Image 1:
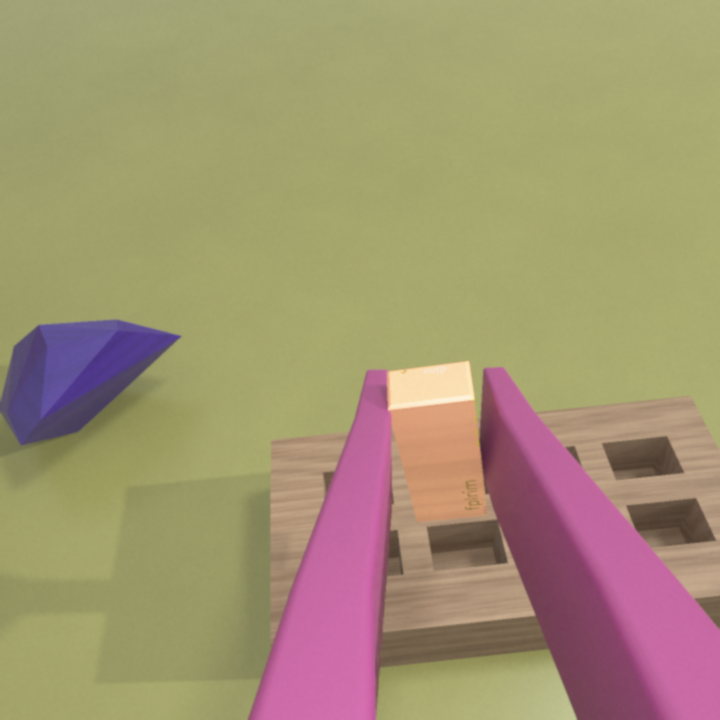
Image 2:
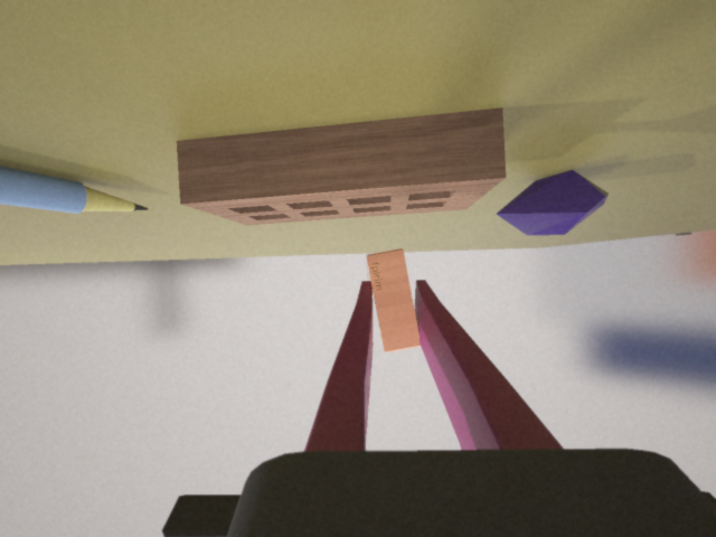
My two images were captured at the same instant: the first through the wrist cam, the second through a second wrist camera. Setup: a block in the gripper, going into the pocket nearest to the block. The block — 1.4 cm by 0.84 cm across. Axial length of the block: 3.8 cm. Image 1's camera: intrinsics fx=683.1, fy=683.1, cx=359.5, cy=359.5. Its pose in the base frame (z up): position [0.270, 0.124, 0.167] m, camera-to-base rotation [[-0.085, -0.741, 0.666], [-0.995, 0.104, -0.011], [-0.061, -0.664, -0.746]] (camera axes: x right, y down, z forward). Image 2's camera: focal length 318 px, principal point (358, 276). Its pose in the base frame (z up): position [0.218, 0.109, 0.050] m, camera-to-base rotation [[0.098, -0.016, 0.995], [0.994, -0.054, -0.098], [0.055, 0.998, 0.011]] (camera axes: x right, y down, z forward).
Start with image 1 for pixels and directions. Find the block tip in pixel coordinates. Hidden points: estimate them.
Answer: (450, 502)
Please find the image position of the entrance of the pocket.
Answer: (466, 544)
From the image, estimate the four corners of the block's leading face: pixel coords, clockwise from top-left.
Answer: (418, 490), (480, 483), (484, 514), (420, 520)
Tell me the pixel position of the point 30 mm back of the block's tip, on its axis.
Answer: (433, 411)
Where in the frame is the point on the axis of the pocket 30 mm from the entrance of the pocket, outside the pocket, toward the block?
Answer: (475, 473)
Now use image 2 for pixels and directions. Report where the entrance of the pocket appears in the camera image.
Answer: (369, 200)
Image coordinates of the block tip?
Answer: (383, 252)
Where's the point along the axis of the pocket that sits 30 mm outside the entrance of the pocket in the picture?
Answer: (373, 278)
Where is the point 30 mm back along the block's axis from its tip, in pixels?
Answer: (398, 328)
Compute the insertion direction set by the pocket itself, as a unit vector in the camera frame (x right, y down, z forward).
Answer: [-0.05, -1.00, -0.01]
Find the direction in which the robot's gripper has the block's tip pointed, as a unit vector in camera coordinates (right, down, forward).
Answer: [-0.19, -0.98, -0.04]
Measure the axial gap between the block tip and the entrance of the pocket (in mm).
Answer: 20 mm
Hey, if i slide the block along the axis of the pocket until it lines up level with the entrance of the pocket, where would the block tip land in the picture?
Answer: (381, 199)
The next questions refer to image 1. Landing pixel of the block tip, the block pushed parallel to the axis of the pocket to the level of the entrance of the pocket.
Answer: (447, 547)
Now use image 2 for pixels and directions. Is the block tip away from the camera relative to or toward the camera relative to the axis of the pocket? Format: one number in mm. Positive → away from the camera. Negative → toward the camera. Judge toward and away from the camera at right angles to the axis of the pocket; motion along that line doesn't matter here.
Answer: 0
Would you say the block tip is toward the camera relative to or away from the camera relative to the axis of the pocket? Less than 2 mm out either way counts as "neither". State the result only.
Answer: neither
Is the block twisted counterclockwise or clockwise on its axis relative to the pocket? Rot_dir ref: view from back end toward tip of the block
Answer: clockwise
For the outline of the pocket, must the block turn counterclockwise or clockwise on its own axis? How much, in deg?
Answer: counterclockwise, 4.7°
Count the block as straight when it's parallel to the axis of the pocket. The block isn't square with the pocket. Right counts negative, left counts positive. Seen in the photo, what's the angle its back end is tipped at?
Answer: -7.4°
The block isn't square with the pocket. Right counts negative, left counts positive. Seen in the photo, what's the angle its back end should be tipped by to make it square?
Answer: 7.4°
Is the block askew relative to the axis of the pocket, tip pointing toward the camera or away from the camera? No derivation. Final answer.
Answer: toward
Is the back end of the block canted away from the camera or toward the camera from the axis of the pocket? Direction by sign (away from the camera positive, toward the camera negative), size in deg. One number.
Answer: +2.0
